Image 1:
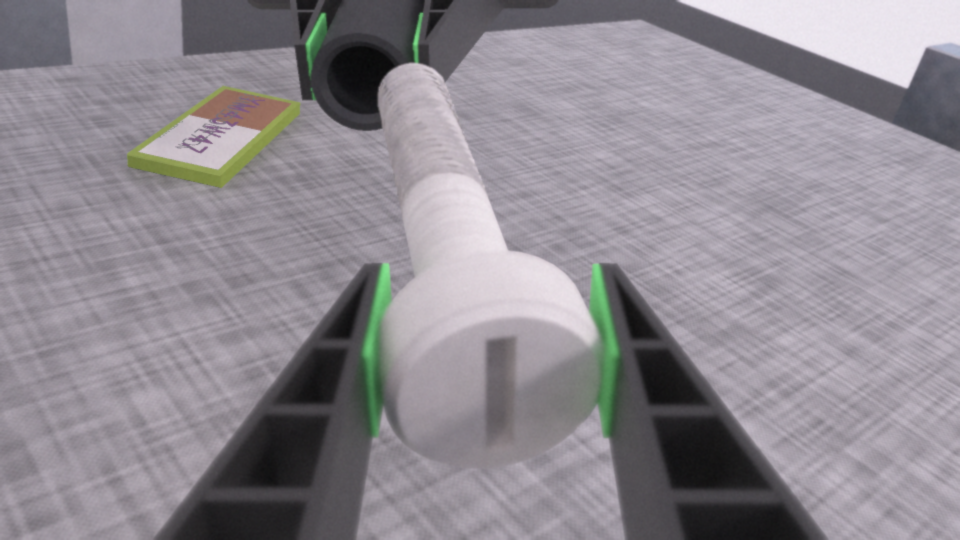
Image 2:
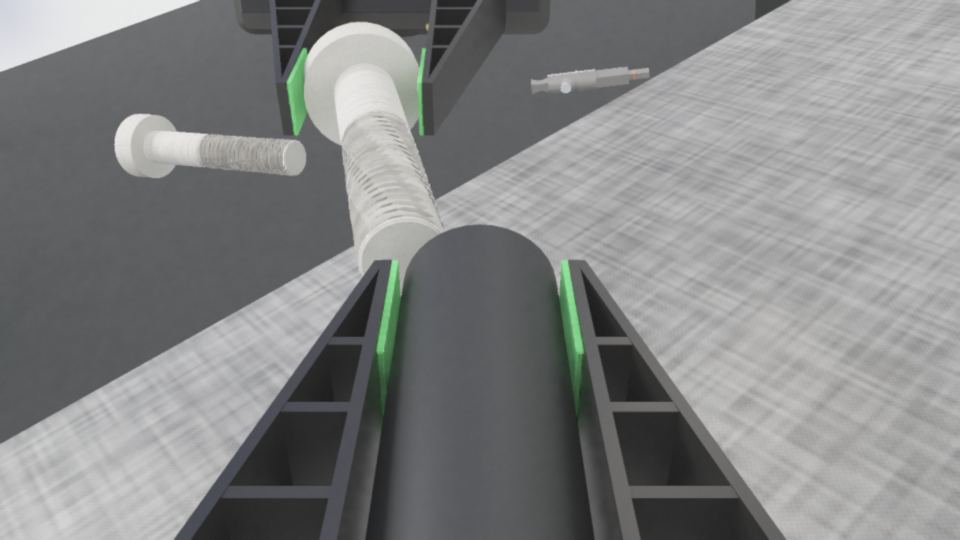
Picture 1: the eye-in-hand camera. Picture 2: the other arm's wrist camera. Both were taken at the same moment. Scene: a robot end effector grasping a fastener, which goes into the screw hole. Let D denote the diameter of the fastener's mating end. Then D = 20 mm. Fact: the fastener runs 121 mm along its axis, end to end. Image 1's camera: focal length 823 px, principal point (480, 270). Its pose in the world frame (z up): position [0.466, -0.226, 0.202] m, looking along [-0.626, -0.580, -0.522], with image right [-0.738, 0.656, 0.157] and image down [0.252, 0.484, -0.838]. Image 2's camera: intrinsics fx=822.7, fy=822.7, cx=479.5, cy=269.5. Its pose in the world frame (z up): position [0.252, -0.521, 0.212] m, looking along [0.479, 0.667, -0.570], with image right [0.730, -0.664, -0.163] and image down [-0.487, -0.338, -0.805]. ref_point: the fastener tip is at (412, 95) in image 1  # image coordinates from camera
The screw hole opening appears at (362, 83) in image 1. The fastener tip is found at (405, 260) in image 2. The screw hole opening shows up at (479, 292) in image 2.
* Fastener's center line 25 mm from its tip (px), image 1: (423, 135)
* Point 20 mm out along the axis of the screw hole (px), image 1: (353, 112)
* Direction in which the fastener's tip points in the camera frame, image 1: [-0.18, -0.58, 0.79]
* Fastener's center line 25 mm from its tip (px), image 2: (392, 207)
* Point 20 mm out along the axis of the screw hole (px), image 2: (479, 241)
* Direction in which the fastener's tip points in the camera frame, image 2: [0.20, 0.51, -0.84]
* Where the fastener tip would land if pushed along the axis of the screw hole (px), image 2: (401, 288)
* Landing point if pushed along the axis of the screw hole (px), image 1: (415, 80)

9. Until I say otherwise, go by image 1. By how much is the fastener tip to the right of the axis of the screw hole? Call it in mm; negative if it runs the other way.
14

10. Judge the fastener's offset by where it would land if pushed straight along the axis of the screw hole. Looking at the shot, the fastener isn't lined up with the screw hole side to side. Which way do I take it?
Left

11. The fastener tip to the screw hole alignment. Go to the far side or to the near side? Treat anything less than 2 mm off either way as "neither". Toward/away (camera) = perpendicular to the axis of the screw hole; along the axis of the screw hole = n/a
Far side

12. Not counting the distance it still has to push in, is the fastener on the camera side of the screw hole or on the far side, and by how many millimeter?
On the camera side, 6 mm.
